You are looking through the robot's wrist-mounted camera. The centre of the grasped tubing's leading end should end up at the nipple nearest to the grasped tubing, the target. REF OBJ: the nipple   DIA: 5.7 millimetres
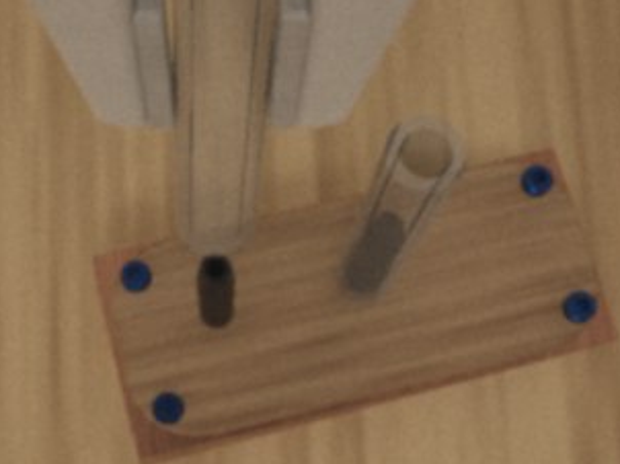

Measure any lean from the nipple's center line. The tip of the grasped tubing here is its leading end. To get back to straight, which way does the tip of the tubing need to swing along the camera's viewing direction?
Away from the camera

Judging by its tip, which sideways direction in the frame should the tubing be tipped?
Right

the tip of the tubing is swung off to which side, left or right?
left

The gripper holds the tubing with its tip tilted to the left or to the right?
The tip is tilted to the left.
